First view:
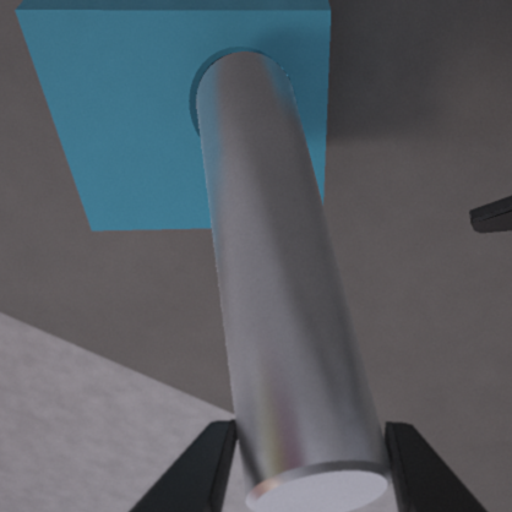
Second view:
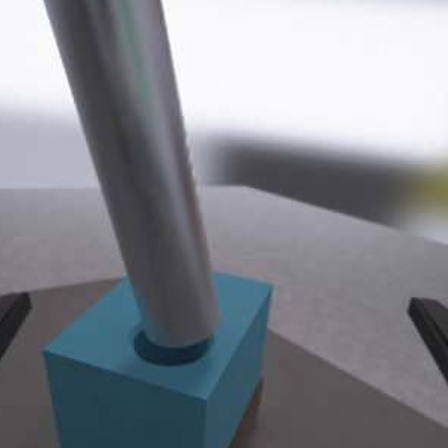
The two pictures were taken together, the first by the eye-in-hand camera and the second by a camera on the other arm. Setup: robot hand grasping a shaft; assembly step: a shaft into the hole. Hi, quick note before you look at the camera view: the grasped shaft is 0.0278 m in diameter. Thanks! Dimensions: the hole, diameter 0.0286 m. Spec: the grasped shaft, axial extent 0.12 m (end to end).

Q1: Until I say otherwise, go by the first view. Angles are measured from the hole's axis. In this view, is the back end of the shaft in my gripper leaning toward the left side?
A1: No

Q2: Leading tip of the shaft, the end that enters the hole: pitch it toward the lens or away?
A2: Away

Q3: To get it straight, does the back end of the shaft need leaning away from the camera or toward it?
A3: Toward the camera

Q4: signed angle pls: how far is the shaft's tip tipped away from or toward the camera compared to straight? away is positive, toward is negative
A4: -10°

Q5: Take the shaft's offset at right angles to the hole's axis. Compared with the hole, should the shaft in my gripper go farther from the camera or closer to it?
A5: It should go farther from the camera.

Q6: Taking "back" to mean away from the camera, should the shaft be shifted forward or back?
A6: back

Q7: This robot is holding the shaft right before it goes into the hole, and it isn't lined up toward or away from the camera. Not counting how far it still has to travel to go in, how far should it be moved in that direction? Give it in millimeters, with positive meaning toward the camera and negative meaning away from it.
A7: -5.4 mm
